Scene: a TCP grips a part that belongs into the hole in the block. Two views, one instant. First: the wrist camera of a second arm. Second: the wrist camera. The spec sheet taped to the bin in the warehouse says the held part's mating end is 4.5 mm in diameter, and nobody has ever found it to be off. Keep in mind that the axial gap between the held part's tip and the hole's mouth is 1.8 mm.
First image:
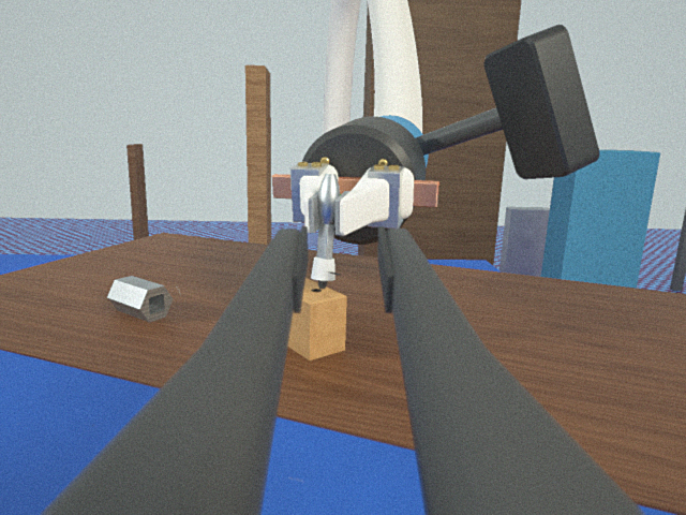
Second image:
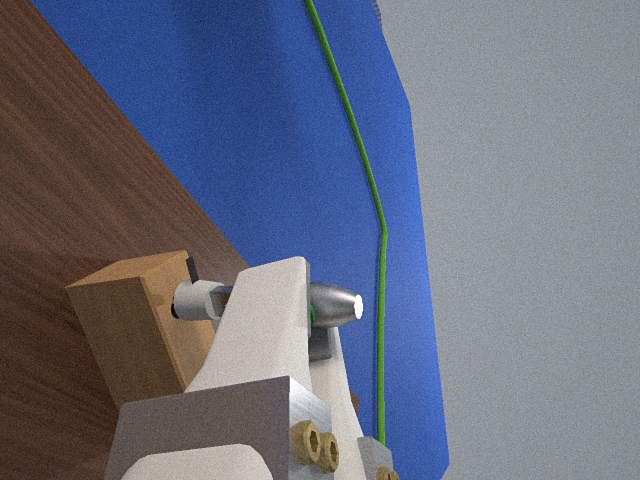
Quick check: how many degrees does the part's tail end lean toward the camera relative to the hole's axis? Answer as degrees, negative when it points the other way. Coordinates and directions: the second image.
4.6
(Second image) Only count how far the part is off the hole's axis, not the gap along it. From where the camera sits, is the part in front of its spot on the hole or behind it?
in front
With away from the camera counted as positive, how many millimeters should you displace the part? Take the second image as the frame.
2 mm
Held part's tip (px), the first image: (322, 288)
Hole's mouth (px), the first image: (316, 290)
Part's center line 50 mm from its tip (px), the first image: (329, 186)
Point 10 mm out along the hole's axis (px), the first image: (316, 271)
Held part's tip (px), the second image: (176, 299)
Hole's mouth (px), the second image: (177, 309)
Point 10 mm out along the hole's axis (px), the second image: (205, 306)
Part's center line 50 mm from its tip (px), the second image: (334, 305)
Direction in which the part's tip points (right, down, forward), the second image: [-0.90, 0.03, 0.44]
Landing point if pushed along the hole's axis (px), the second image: (171, 299)
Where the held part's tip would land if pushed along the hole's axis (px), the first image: (322, 292)
